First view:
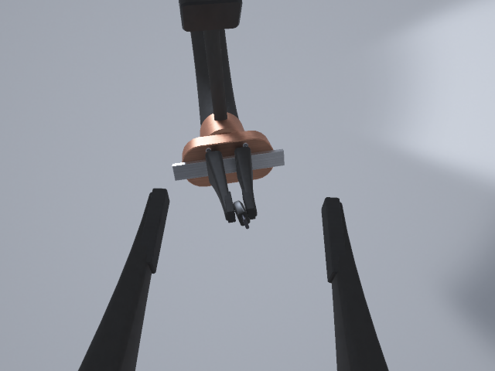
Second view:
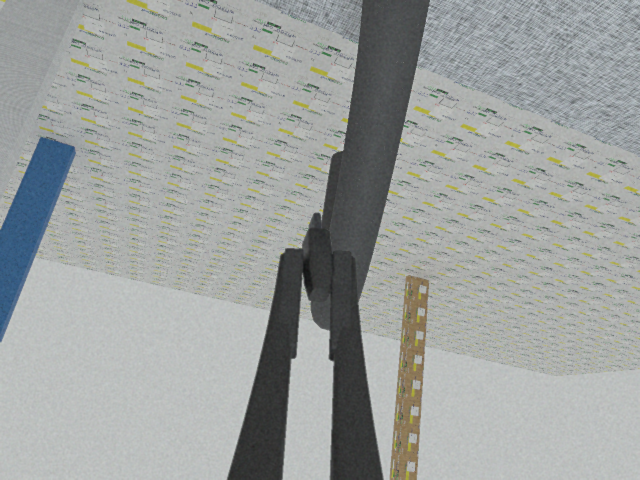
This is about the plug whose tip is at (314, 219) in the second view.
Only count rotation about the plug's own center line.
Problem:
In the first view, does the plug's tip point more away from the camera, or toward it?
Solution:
Toward
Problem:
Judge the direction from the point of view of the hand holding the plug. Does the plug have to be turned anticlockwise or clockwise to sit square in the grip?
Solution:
Anticlockwise
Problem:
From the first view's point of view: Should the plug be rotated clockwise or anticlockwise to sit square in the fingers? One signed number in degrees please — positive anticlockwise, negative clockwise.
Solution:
-13
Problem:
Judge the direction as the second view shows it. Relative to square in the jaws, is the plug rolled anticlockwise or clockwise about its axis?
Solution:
Clockwise
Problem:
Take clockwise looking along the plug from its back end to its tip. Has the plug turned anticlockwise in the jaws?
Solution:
No
